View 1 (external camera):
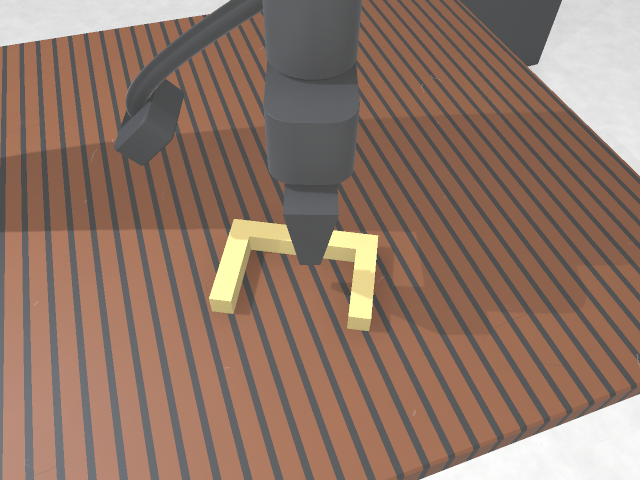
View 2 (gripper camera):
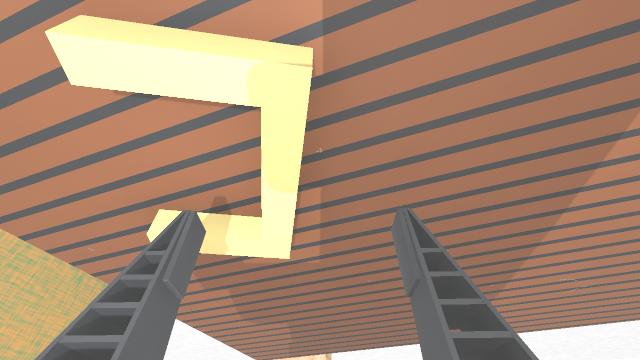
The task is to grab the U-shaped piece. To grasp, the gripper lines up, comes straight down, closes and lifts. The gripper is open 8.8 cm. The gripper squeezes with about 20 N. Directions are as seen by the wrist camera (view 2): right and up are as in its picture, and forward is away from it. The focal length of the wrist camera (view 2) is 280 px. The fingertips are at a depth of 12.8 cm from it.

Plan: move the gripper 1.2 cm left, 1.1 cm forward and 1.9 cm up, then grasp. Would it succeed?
Yes

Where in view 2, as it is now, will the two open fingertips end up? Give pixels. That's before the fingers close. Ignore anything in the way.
[188, 179] and [364, 177]
